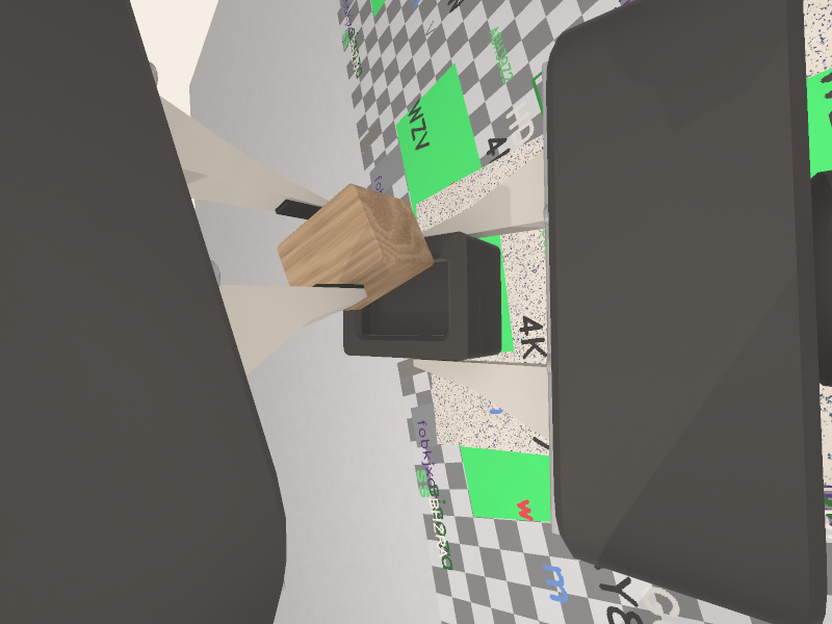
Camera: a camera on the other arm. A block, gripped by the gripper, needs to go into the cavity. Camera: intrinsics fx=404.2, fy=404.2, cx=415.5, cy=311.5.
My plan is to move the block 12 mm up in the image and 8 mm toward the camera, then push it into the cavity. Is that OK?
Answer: No. That move goes the wrong way. Swing the block's rear end 4° up in the image and 2° away from the camera, pivoting on its leading end. Roll it 23° clockwise, as seen from its rear end. Move the block 12 mm down in the image and 8 mm toward the camera. Then slide it straight in.
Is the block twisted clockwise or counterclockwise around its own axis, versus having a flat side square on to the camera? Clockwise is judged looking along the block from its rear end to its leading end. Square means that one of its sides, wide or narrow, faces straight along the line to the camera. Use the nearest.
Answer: Counterclockwise
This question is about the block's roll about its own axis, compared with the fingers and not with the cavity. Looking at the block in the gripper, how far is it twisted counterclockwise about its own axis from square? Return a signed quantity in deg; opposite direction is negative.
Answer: 0
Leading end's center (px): (381, 257)
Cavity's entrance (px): (398, 299)
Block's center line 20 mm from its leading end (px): (335, 253)
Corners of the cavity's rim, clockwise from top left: (358, 267), (445, 257), (446, 335), (358, 335)
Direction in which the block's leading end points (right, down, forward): [0.55, -0.05, 0.84]
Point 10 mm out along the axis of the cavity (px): (377, 297)
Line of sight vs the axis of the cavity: 37°
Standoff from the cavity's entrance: 1 mm
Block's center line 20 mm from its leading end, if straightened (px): (333, 247)
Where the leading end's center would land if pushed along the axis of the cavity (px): (384, 258)
